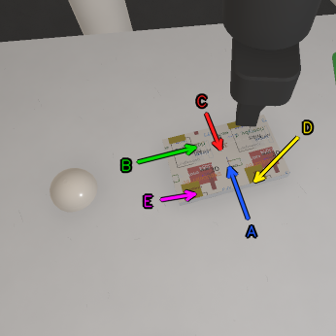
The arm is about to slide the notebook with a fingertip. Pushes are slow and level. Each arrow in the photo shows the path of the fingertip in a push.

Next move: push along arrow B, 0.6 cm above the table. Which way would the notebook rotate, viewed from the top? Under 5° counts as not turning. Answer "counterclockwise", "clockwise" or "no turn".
clockwise
